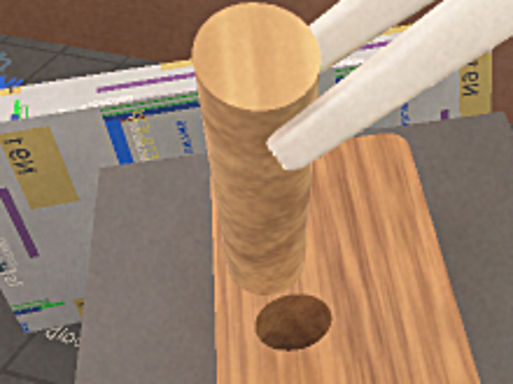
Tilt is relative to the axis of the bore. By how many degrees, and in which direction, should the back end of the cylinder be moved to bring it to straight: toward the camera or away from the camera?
27.3°, away from the camera

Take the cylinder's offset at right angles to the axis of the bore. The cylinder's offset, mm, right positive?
-2.5 mm

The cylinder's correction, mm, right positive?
2.5 mm

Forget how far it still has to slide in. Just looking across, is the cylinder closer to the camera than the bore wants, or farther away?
farther away

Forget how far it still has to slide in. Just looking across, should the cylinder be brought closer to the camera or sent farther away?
closer

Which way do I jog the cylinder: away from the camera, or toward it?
toward

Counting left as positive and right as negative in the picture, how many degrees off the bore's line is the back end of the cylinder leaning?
-3.9°

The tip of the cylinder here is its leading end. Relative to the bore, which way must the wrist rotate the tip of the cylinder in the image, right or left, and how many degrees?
Right, 3.9 degrees

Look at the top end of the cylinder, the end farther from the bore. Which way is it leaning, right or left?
Right
